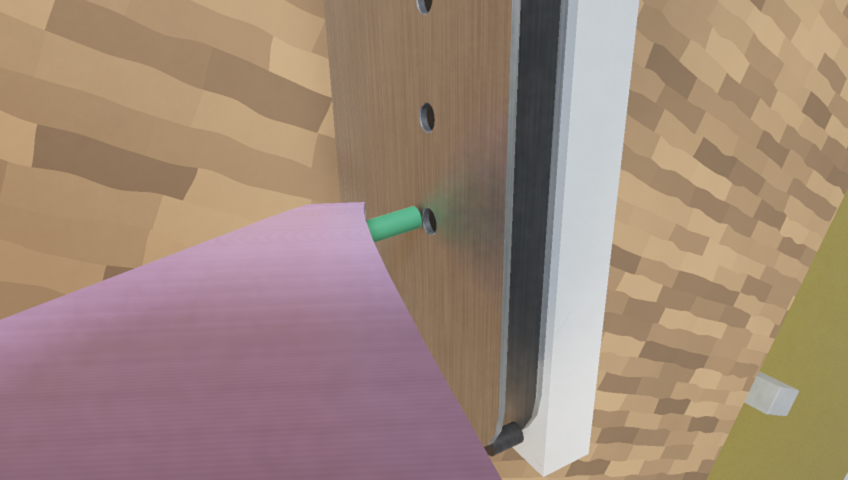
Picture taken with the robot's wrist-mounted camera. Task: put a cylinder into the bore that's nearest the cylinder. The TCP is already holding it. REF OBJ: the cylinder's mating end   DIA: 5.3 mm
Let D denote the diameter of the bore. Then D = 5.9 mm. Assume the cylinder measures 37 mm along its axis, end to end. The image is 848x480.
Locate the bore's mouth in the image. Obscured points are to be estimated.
(429, 221)
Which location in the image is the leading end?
(416, 216)
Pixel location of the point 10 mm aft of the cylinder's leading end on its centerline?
(377, 229)
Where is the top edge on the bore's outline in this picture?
(426, 208)
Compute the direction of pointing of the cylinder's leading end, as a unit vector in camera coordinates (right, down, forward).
[0.88, -0.30, 0.36]
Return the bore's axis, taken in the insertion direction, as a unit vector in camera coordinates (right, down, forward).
[0.87, -0.20, 0.44]
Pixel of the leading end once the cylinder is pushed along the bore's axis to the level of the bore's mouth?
(418, 216)
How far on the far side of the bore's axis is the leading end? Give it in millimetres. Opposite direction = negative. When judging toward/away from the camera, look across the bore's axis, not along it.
4.5
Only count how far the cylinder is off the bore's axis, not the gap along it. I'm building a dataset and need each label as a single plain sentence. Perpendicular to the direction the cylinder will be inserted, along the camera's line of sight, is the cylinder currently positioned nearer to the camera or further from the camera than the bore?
It is positioned further from the camera.
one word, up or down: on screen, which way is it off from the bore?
up
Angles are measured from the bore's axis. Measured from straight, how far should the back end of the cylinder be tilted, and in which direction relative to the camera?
5°, toward the camera
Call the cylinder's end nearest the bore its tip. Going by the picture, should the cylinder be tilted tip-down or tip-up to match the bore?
tip-down
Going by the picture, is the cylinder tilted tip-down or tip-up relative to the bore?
tip-up
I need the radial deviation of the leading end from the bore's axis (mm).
4.8 mm
